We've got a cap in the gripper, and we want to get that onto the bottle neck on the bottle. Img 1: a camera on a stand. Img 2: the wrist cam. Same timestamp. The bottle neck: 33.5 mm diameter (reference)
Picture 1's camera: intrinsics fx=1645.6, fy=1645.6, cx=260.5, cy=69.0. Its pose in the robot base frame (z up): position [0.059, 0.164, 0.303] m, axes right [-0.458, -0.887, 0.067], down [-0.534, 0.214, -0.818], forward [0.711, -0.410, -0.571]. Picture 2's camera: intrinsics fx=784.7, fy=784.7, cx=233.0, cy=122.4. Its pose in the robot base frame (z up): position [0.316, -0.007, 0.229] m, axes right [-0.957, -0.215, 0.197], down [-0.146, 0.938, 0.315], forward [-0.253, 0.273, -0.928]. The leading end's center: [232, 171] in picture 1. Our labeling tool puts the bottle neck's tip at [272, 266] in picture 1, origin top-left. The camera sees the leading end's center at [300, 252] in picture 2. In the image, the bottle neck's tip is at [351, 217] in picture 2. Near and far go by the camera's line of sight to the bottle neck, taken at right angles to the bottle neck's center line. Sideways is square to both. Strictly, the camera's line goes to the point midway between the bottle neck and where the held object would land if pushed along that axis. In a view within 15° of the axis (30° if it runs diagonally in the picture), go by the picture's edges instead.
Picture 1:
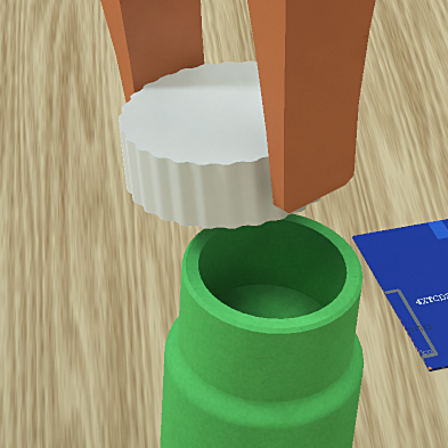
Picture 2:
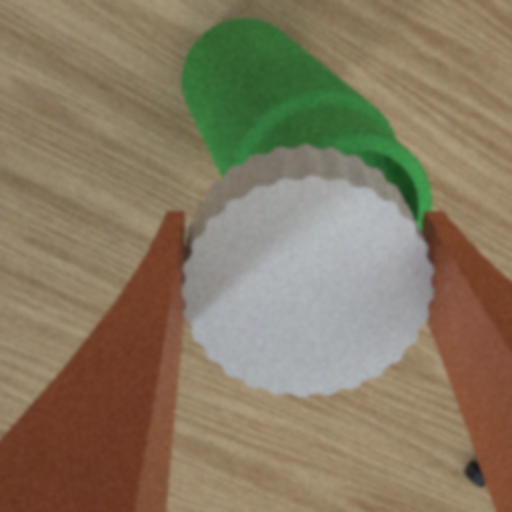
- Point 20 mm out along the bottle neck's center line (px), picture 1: [280, 182]
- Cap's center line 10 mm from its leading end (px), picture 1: [228, 123]
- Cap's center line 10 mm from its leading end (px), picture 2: [305, 282]
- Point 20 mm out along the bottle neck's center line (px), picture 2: [391, 268]
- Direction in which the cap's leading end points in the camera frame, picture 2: [0.00, -0.33, 0.94]
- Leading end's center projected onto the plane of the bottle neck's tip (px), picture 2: [281, 219]
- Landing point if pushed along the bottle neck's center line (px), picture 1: [228, 225]

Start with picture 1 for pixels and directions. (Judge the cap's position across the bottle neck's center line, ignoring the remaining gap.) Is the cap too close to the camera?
No.

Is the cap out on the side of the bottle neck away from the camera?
Yes

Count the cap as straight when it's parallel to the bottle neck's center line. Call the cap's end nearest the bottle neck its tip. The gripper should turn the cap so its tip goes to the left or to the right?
So the tip goes to the left.

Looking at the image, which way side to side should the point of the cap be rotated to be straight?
Left

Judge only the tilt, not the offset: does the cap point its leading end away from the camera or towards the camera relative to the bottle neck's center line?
Towards

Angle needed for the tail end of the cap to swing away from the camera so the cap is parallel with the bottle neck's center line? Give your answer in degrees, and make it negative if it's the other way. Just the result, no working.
-8

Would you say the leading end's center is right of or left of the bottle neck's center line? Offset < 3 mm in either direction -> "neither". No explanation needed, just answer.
Left

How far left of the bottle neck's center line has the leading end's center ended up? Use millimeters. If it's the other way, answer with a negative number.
8.8

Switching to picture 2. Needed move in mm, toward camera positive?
-8.2 mm
